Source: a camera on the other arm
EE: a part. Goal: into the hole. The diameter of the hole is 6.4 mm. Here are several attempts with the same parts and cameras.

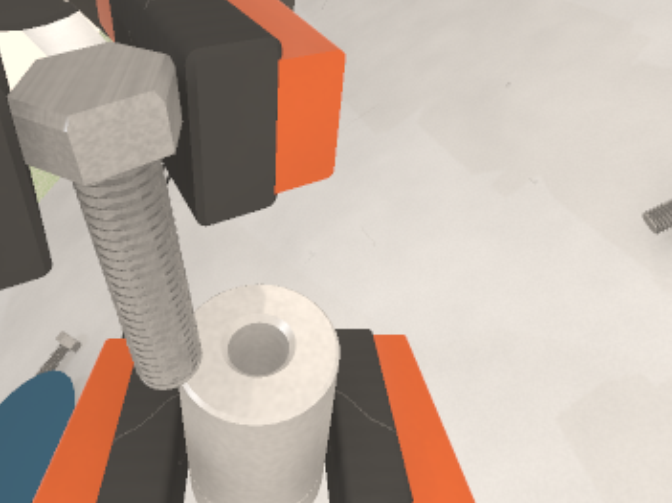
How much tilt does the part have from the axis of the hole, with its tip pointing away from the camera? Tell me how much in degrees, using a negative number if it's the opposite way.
1

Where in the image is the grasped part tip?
[170, 360]

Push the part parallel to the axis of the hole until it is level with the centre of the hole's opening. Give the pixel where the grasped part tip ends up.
[173, 384]

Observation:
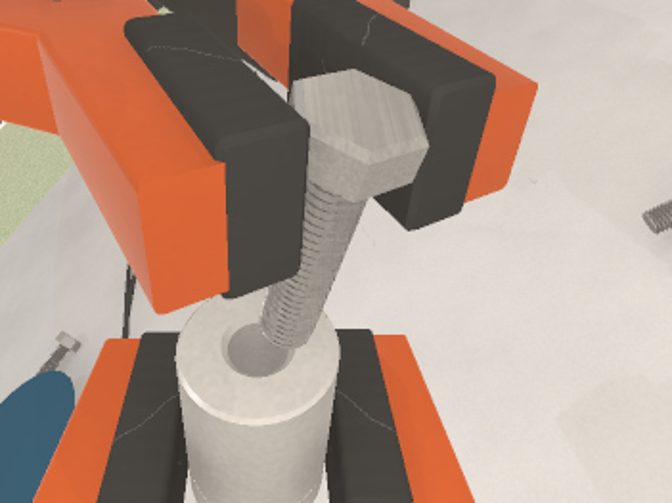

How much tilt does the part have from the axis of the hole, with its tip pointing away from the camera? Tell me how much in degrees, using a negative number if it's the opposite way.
8

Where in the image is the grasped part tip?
[286, 324]

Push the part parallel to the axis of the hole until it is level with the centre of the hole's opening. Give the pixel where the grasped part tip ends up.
[285, 328]

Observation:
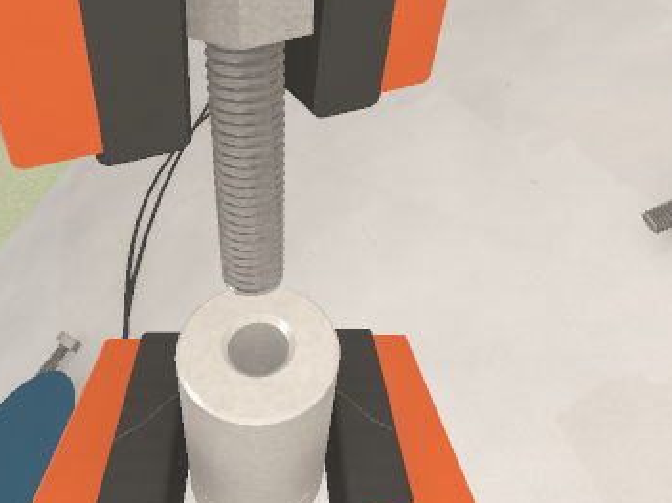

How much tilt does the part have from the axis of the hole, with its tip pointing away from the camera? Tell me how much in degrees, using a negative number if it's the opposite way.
-1

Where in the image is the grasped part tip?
[253, 274]

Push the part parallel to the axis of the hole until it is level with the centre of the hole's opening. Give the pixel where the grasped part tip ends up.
[253, 334]

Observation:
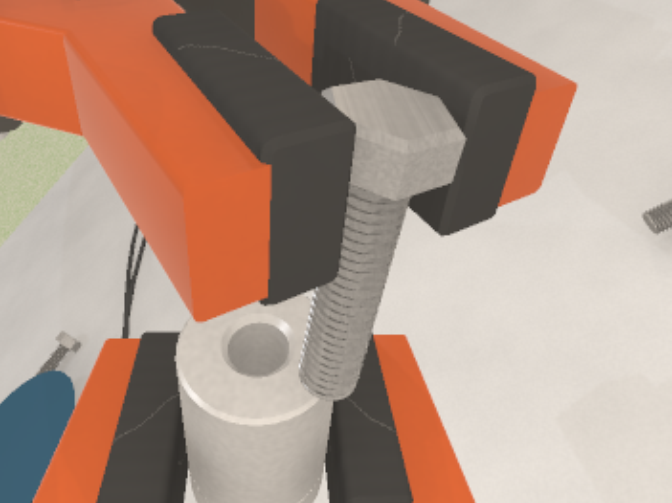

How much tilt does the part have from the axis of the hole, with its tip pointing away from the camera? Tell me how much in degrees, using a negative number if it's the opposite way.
-3

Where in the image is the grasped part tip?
[327, 374]

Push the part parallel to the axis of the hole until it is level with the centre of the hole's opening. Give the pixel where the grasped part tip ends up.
[327, 377]
